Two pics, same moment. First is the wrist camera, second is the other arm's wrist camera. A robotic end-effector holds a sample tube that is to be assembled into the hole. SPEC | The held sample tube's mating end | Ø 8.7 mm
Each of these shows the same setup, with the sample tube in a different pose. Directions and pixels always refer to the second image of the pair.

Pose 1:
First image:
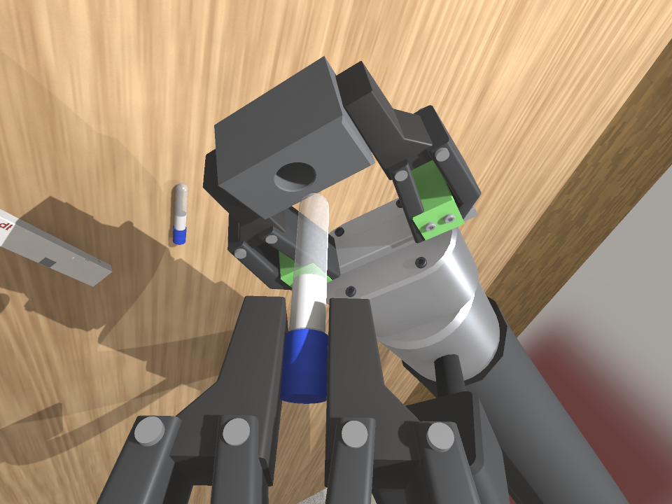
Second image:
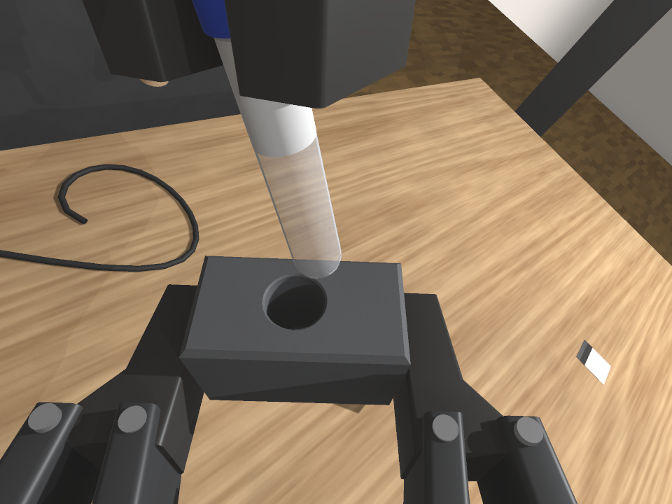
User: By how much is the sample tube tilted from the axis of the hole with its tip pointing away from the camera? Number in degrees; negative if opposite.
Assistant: -7

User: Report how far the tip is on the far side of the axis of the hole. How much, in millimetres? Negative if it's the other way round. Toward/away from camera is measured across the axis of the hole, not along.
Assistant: 0.2
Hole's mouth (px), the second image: (294, 300)

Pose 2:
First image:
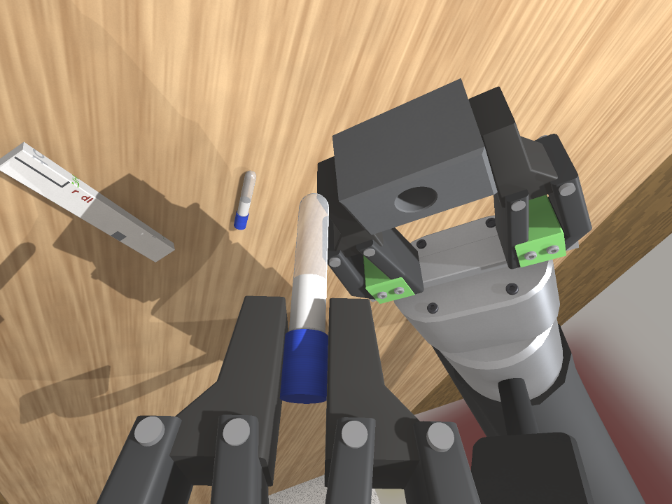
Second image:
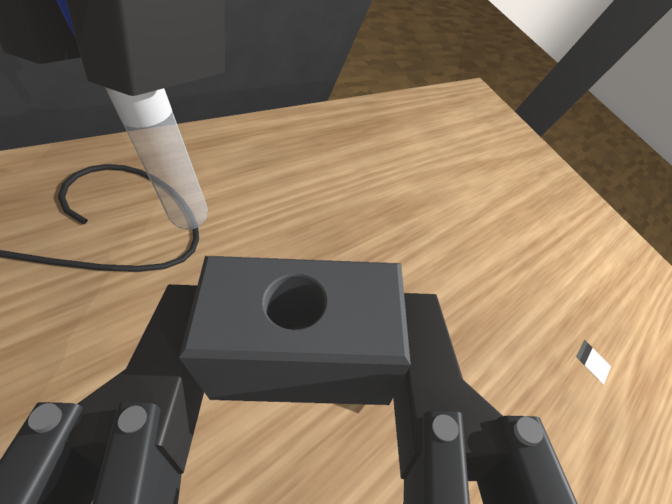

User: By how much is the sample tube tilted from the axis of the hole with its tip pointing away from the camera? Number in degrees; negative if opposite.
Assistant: -5

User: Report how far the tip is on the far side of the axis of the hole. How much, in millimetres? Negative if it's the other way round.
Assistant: 26.9
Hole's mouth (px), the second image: (294, 300)
